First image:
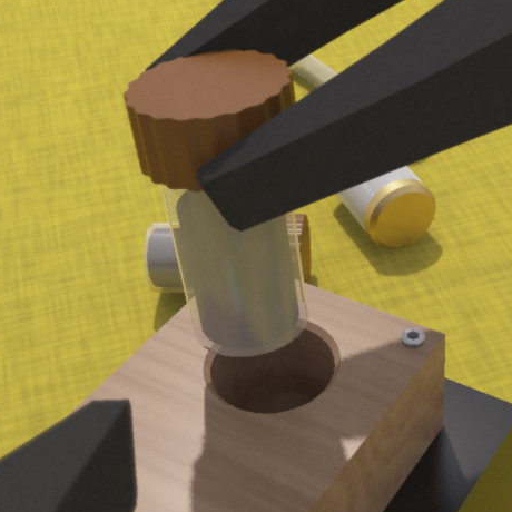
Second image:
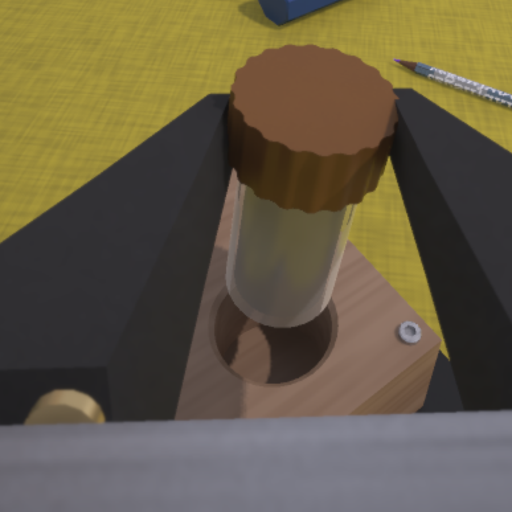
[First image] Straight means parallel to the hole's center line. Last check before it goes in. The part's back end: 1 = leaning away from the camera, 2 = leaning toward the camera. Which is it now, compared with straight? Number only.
1
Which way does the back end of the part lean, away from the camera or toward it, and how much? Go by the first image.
Away from the camera, 6 degrees.
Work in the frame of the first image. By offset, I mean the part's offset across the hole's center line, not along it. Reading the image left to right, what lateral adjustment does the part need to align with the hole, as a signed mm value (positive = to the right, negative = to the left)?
+3 mm
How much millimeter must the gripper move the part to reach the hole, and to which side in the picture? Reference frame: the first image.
3 mm to the right
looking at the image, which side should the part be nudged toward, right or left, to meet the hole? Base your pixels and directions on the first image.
right
